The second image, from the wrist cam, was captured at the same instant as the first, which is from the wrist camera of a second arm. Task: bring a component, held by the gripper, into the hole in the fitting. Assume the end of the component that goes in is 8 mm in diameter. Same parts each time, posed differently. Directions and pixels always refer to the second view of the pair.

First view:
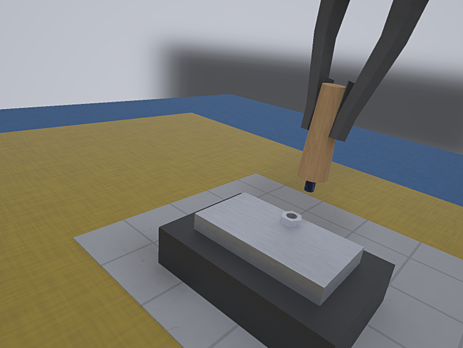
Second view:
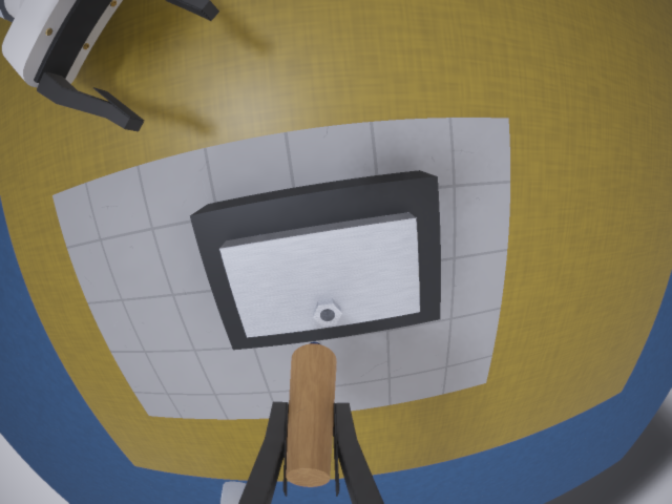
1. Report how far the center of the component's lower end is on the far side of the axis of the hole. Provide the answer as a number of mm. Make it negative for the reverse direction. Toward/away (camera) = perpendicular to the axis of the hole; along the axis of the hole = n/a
5
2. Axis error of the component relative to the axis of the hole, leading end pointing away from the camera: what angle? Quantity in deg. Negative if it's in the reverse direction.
0
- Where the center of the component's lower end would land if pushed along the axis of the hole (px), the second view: (314, 321)

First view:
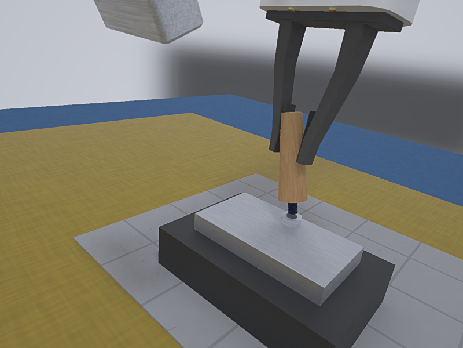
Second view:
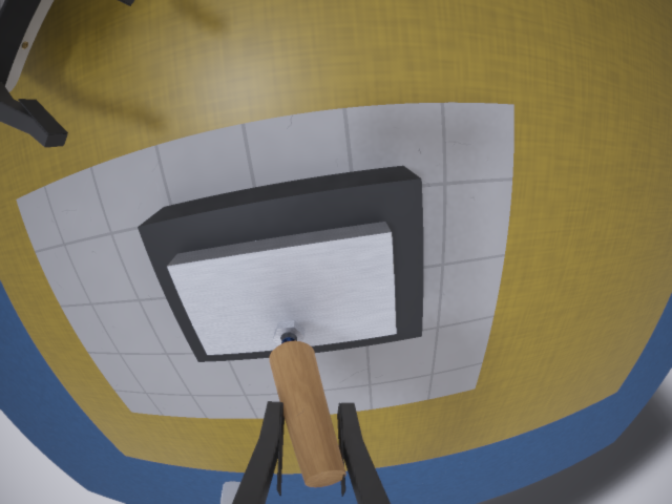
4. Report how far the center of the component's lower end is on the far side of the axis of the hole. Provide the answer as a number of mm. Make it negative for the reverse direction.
1
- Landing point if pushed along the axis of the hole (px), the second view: (288, 339)
